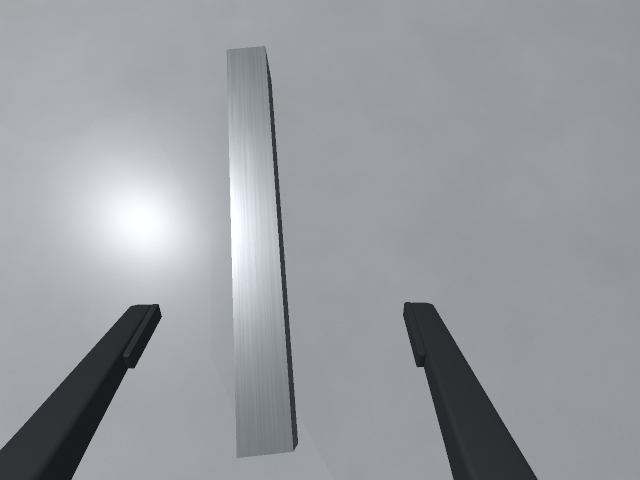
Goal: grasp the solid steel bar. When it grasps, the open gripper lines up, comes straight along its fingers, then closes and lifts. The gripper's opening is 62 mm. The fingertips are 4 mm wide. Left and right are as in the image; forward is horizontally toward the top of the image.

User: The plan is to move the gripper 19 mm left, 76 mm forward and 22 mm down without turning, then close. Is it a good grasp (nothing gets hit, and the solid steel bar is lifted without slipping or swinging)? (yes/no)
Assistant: no

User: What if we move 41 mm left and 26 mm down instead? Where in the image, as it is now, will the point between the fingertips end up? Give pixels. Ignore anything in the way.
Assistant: (162, 325)

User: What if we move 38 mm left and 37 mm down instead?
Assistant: (182, 330)
